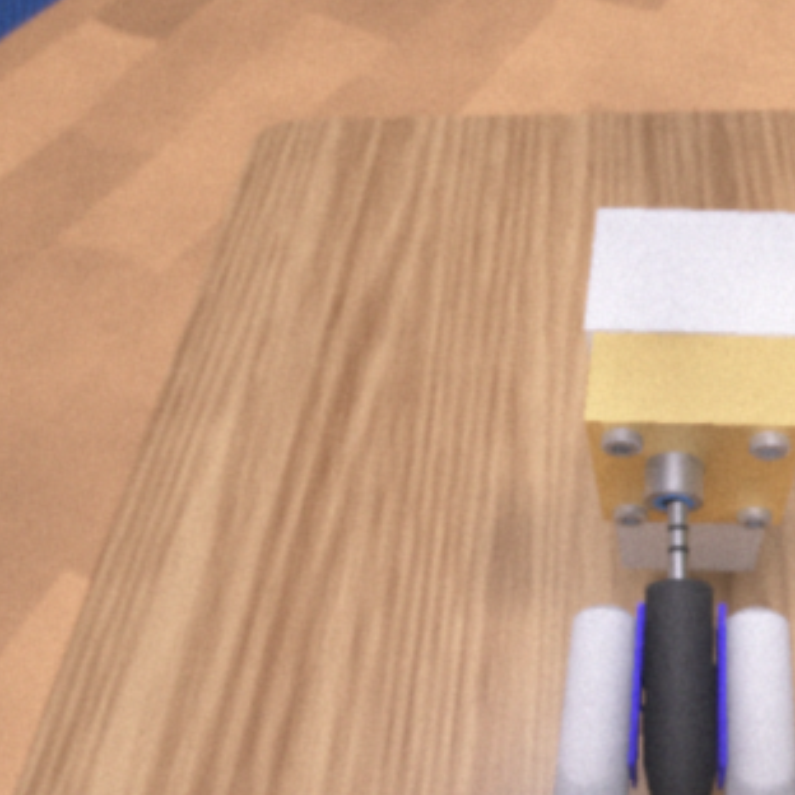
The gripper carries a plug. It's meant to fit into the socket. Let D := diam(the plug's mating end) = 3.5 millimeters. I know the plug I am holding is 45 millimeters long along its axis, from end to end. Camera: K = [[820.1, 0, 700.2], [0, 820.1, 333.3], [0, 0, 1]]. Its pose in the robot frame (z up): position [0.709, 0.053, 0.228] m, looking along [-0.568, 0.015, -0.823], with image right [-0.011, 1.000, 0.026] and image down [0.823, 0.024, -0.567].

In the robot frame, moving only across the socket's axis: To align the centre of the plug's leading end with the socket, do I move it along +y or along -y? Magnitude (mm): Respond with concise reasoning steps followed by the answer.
Move right ≈ -0.7 mm, along [0.00, 1.00, -0.01]
Move farther from the camera ≈ 0.4 mm, along [0.00, -0.01, -1.00]
y: -0.7 × 1.0 + 0.4 × -0.01 = -0.7 mm
Answer: 0.7 mm -y
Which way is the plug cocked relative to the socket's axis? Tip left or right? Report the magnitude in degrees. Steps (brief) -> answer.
Tip at (677, 503)
30 mm back along its center line: (679, 701)
If it were straight, that would be at (672, 701)
The difference has a component of 7.7 px right
At about 7.03 px/mm, that's 7.7 / 7.03 = 1.1 mm
Its rear end leans asin(1.1 / 30) = 2° that way, so its tip points left
Answer: 2 degrees left
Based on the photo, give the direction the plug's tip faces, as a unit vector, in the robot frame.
[-1.00, -0.04, 0.00]
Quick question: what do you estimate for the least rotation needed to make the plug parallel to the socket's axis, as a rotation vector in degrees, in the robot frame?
[0, 0, -2]
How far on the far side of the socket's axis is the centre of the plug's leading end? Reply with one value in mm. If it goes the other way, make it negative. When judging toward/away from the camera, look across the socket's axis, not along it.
-0.4
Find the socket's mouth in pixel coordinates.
(673, 503)
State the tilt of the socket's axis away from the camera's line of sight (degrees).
67
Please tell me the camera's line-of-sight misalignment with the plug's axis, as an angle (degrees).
67
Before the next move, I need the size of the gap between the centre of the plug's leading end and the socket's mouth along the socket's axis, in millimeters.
0.2
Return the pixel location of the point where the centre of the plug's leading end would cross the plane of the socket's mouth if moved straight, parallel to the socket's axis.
(677, 502)
